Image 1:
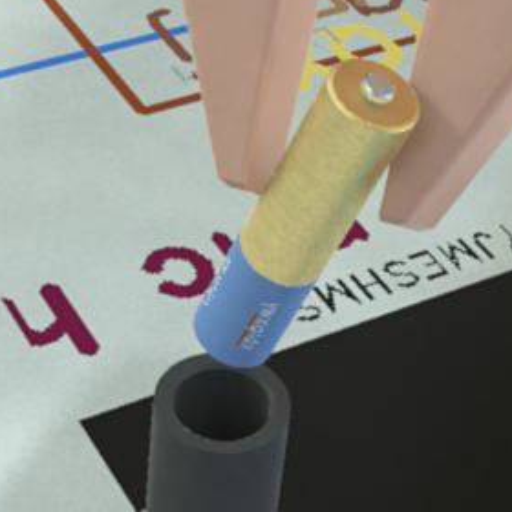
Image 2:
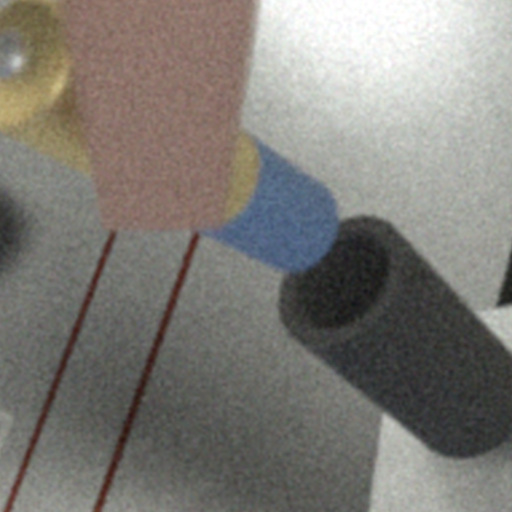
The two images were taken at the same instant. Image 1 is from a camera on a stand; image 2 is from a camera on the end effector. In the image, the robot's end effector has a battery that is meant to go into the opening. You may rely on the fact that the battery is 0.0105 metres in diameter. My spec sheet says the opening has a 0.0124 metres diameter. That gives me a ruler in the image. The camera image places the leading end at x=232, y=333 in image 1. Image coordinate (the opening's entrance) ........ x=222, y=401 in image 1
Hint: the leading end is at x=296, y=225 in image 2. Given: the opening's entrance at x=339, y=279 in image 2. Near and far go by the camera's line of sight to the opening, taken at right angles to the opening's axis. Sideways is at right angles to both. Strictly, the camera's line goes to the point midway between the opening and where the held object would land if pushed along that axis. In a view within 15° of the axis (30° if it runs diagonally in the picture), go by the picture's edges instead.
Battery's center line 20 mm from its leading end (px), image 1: x=292, y=233
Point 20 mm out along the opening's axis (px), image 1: x=234, y=281
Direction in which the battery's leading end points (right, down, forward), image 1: [-0.32, 0.68, 0.66]
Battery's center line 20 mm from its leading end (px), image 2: x=193, y=165
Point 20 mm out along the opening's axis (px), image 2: x=238, y=184
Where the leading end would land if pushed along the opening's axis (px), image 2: x=347, y=274
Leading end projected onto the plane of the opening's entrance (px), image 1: x=226, y=395
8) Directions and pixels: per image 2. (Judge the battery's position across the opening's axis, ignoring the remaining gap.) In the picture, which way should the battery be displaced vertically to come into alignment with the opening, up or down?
Down
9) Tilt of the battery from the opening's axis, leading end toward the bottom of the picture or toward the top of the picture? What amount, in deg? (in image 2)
Up, 7 deg
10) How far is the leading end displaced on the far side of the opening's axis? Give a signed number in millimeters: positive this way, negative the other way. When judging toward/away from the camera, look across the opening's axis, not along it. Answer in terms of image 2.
-0.4
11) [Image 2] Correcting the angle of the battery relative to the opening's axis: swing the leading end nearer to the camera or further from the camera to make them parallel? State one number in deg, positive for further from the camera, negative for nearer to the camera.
-16
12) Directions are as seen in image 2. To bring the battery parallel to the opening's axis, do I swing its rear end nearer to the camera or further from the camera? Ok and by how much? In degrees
Further, 16 deg
